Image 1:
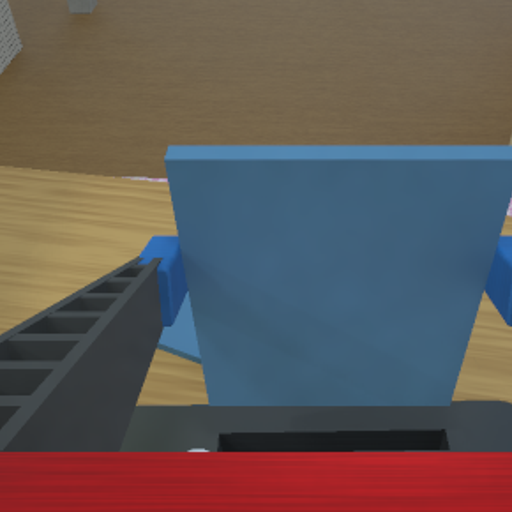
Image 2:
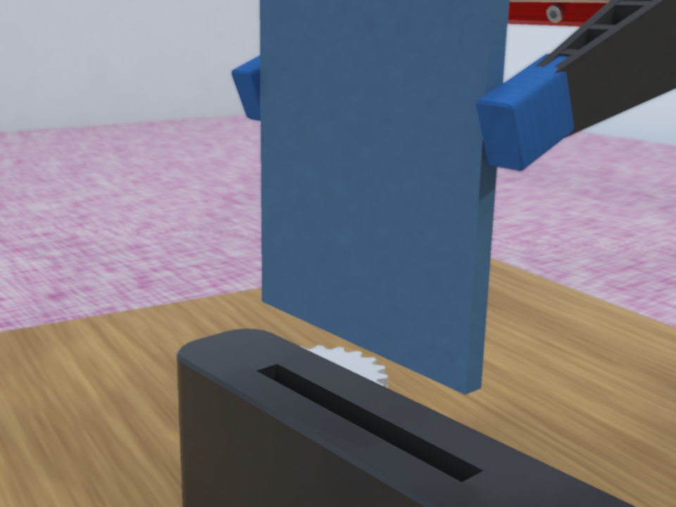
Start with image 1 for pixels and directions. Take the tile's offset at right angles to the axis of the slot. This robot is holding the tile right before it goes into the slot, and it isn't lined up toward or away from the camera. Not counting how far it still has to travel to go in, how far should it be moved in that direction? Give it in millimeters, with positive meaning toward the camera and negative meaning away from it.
+1.6 mm
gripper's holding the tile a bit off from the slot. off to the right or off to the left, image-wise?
to the left
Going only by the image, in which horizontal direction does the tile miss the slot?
Leftward
